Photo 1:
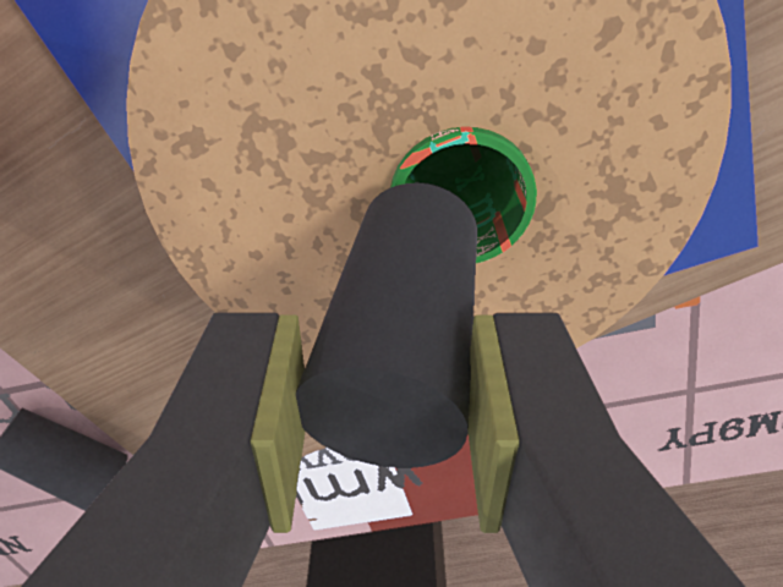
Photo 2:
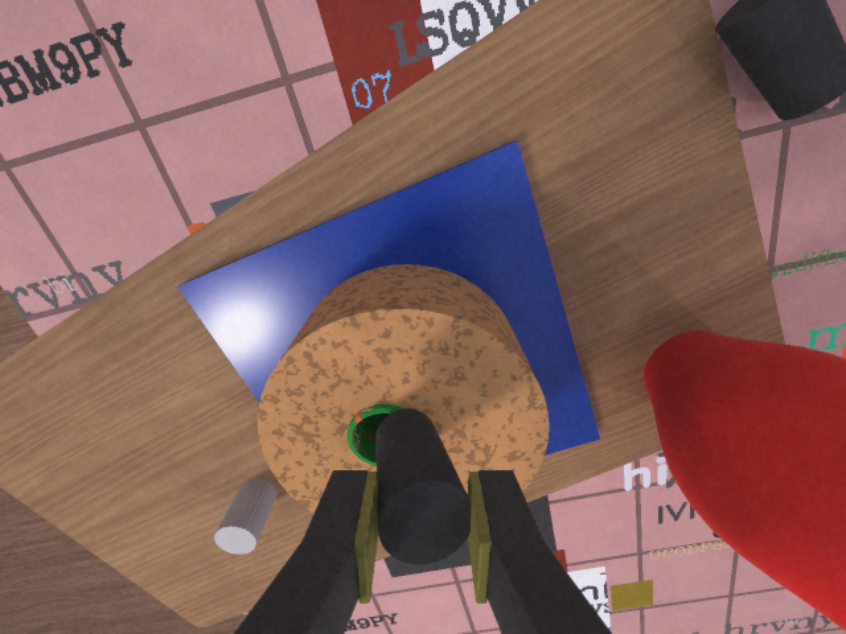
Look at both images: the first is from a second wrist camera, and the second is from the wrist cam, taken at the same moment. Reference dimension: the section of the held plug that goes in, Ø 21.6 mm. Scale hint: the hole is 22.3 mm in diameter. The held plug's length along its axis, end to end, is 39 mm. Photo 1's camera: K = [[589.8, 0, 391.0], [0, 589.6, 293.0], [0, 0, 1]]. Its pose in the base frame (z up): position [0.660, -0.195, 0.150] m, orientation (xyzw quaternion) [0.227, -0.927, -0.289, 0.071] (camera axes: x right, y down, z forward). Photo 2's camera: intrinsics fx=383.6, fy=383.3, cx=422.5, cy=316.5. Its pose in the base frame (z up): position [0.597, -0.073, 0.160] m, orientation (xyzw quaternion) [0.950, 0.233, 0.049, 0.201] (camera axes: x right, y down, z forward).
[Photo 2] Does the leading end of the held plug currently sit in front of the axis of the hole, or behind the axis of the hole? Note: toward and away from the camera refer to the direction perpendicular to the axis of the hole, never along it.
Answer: In front
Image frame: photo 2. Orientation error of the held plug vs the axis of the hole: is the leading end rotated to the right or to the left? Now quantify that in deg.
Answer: 8° left
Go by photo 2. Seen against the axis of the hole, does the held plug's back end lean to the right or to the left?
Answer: Right
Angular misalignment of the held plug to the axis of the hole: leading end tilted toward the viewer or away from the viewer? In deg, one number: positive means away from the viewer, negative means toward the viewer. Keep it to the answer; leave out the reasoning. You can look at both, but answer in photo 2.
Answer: 12
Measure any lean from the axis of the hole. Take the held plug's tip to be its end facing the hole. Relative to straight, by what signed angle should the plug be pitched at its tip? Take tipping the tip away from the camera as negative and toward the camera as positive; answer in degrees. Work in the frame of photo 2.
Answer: +12°
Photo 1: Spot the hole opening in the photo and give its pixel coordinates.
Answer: (463, 204)
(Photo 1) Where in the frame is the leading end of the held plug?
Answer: (419, 230)
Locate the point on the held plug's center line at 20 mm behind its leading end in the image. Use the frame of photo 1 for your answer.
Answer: (402, 313)
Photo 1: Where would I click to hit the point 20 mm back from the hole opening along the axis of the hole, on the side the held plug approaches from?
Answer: (476, 264)
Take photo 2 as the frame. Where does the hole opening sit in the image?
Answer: (384, 439)
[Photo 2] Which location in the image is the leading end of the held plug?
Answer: (406, 436)
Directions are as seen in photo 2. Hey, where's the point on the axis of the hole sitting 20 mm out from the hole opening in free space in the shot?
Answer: (378, 486)
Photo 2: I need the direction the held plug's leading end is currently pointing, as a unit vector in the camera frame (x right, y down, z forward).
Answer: [-0.17, -0.22, 0.96]
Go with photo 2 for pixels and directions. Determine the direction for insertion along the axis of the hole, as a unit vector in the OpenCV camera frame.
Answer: [0.00, -0.41, 0.91]
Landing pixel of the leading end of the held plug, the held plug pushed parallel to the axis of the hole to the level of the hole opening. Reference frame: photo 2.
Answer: (406, 431)
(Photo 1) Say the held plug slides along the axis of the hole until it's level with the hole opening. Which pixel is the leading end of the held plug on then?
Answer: (419, 223)
